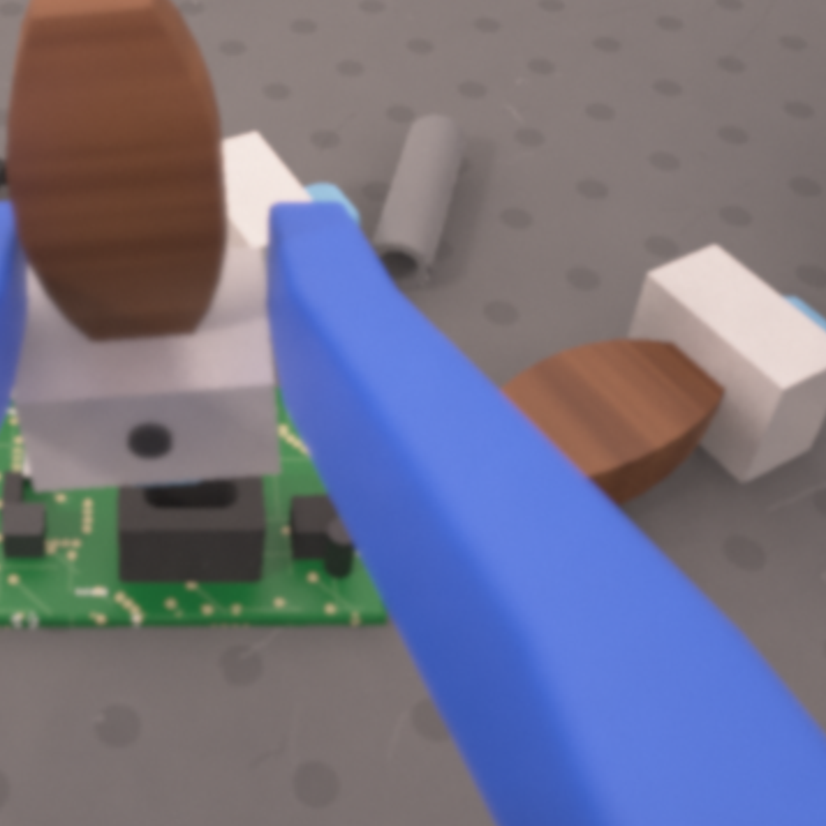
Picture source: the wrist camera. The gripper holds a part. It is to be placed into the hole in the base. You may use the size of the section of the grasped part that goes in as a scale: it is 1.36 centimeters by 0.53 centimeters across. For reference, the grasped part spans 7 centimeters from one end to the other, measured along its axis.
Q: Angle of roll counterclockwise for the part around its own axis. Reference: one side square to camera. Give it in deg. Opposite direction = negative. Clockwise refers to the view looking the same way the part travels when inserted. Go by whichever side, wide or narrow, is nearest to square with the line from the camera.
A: -6

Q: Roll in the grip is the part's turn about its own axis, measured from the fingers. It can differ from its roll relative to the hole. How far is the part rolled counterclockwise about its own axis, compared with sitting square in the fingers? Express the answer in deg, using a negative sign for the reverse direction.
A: 0

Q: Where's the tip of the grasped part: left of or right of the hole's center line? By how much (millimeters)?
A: Left, 3.4 mm

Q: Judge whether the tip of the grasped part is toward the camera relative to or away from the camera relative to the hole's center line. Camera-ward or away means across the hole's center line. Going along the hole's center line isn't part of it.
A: Toward

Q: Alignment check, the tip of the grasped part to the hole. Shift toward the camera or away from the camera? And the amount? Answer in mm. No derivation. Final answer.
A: Away, 13.7 mm

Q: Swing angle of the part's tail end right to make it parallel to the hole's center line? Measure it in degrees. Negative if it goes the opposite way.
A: +6
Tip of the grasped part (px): (166, 470)
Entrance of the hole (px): (190, 492)
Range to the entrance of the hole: 20.3 cm
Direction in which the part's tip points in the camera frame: [0.10, 0.78, 0.62]
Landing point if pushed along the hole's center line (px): (165, 573)
